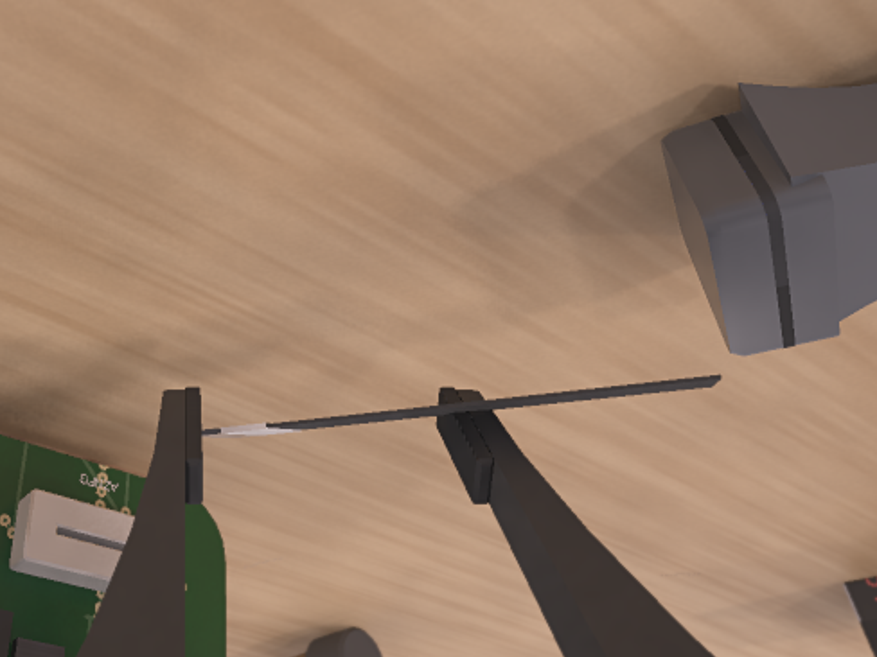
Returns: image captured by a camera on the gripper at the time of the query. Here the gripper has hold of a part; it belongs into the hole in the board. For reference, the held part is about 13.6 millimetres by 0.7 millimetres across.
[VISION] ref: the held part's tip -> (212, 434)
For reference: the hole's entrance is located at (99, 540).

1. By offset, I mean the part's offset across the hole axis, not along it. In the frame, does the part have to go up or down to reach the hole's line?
It has to go down in the frame.

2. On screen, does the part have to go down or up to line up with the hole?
Down

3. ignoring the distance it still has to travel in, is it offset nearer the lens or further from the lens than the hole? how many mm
further from the lens, 2.7 mm

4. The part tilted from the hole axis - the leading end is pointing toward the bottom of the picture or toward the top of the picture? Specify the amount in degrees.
25.6° up

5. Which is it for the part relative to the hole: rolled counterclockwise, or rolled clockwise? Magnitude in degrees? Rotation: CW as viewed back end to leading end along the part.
23.0° counterclockwise

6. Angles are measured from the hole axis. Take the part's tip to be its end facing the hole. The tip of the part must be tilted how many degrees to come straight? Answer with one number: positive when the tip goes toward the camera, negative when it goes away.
-22.4°

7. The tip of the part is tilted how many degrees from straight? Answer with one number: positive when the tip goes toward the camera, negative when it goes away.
+22.4°
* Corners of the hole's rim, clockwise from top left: (58, 525), (140, 547), (140, 555), (57, 533)
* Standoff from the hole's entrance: 30.8 mm
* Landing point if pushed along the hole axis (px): (101, 513)
